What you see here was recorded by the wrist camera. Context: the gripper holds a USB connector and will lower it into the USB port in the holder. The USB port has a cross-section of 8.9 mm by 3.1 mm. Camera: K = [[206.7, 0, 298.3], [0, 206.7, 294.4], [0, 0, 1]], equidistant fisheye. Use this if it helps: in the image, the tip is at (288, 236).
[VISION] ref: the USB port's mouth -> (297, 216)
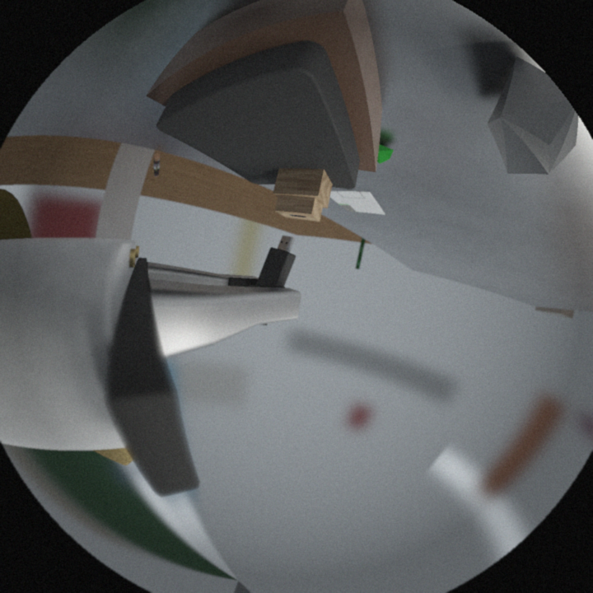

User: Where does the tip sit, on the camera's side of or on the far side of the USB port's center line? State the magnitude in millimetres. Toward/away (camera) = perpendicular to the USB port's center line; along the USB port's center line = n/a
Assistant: Hard to tell from this view: somewhere between 11 mm to the camera's side and 1 mm to the camera's side. A closer look or another angle would help.

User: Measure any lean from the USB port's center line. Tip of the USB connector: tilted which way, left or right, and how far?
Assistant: 10° to the right

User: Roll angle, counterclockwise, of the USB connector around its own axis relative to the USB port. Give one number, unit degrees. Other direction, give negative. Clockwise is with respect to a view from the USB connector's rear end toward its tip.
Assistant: 25

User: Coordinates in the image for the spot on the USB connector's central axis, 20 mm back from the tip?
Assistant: (272, 277)

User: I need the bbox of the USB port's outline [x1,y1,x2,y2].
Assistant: [289, 214, 306, 217]

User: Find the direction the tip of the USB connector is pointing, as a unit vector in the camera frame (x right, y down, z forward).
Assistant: [0.37, -0.92, -0.10]

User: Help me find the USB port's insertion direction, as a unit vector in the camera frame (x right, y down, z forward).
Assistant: [0.20, -0.97, -0.16]

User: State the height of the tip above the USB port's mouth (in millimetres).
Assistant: 11 mm

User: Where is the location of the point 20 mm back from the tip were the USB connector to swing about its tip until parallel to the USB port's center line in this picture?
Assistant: (280, 279)

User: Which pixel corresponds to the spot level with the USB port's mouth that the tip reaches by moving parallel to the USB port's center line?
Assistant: (294, 213)

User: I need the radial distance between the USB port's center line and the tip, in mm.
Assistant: 5 mm
